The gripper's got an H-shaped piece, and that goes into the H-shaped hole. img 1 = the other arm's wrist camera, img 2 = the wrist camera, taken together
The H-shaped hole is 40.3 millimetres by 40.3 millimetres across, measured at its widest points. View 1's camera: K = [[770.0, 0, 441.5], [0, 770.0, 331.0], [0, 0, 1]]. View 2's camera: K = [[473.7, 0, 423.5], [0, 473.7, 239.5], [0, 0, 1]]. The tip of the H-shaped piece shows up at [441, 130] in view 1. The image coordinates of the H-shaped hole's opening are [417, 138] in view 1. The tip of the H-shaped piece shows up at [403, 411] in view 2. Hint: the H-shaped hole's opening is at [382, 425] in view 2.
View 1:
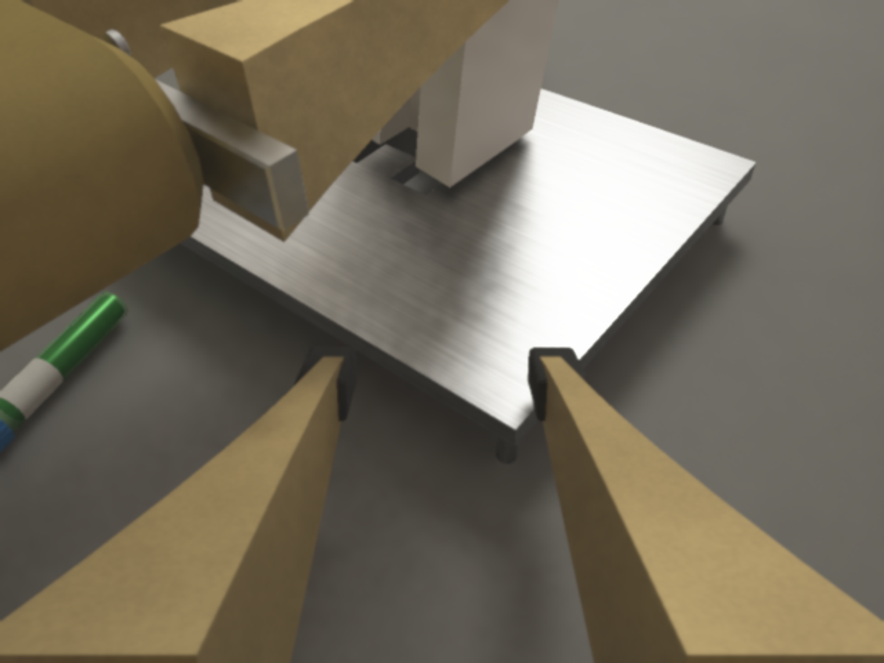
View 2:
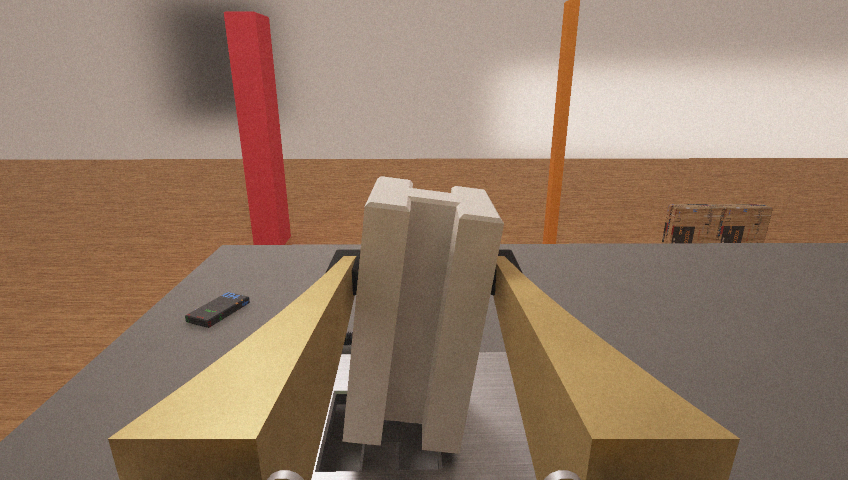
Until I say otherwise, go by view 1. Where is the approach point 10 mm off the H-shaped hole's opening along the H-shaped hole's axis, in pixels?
[415, 109]
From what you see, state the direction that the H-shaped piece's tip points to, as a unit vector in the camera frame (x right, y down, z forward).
[-0.08, 0.64, 0.76]
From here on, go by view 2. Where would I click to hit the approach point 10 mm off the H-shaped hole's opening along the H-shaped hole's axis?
[381, 403]
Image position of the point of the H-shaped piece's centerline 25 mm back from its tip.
[411, 354]
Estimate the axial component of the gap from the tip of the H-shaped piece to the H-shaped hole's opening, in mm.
4.1
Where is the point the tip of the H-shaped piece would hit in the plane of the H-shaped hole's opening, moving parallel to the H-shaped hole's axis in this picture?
[403, 420]
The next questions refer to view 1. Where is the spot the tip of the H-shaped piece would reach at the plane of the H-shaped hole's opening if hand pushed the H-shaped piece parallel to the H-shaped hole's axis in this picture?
[442, 142]
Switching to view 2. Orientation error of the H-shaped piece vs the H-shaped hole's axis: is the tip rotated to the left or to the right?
Left
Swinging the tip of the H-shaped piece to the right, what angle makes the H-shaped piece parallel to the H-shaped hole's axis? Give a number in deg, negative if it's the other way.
8
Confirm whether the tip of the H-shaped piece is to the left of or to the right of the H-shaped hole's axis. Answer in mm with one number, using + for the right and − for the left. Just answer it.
8.0
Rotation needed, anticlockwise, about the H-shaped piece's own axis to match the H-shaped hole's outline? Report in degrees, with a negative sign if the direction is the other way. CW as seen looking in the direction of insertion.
2
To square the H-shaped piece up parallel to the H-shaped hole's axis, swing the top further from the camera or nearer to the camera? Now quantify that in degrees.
0°
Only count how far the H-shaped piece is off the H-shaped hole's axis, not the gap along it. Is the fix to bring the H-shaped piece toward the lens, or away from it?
Toward the lens, 2.2 mm.
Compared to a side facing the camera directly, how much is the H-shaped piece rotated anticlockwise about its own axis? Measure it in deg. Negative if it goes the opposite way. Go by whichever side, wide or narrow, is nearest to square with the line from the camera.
3
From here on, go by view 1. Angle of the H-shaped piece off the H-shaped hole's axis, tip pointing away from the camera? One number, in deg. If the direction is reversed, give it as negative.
4
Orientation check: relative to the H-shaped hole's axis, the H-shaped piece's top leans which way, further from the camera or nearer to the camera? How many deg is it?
4° nearer
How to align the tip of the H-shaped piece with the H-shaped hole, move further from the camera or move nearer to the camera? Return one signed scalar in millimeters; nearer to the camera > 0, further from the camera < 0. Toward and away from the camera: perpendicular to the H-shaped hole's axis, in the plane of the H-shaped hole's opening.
-3.2
